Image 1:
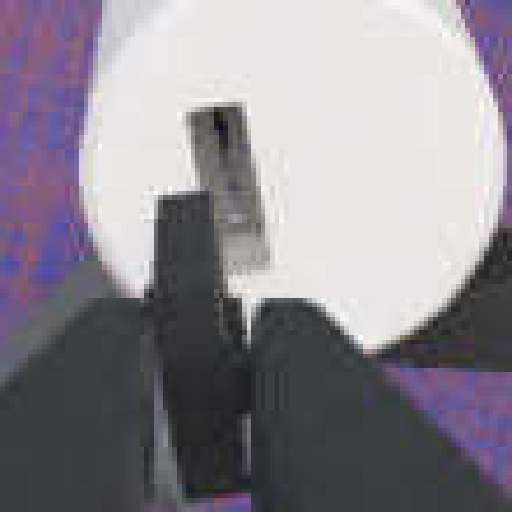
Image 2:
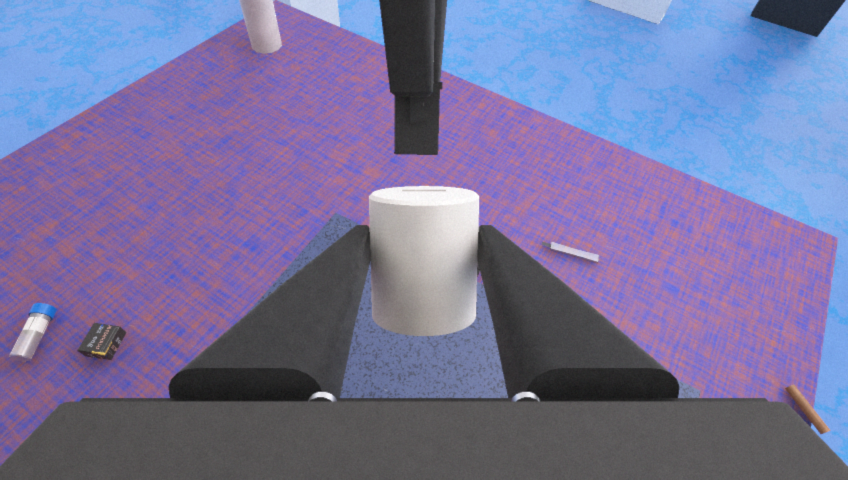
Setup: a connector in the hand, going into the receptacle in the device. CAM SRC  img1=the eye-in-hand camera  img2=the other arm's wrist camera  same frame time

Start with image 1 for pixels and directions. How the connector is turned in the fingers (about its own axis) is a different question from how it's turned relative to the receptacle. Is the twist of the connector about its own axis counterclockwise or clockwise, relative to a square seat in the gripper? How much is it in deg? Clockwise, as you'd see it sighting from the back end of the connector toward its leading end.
Counterclockwise, 10°
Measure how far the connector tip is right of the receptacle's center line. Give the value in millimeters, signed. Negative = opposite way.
-2.7
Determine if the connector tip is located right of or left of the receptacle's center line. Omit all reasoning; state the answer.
Left
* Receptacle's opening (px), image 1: [230, 191]
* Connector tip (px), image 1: [198, 278]
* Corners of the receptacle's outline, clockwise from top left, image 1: [183, 111], [242, 101], [274, 269], [218, 279]
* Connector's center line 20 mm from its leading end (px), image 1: [198, 376]
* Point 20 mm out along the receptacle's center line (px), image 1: [232, 280]
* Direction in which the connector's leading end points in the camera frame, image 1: [-0.02, -0.40, 0.92]
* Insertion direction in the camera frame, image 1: [-0.02, -0.42, 0.91]
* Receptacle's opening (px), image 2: [423, 190]
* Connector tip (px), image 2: [416, 154]
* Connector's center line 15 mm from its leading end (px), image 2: [417, 109]
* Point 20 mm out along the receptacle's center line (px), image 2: [423, 130]
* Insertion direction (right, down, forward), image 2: [0.00, 0.97, 0.24]
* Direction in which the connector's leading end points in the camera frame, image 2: [-0.02, 0.97, 0.25]
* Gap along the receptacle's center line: 12.1 mm
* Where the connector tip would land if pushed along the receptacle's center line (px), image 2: [416, 189]
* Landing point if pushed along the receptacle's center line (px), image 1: [199, 225]
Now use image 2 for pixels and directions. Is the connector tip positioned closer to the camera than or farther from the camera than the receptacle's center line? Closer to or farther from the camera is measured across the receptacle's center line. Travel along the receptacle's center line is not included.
Farther
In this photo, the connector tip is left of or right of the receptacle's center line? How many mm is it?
Left, 2.5 mm
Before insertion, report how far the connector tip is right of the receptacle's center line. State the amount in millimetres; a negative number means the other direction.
-2.5
